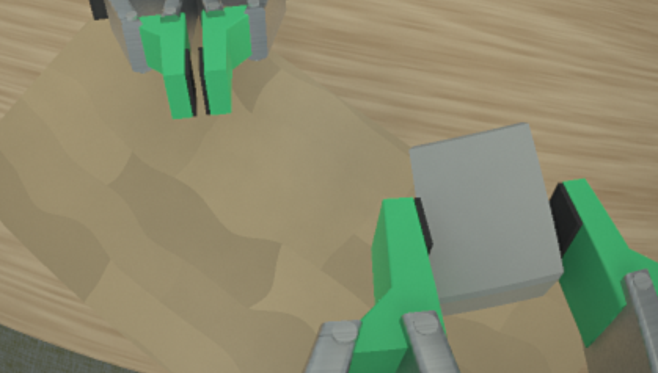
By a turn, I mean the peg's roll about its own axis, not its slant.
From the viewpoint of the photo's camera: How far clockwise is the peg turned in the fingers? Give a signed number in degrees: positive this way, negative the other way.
-20
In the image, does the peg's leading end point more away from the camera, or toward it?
away
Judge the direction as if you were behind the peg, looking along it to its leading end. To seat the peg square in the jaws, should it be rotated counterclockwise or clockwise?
clockwise
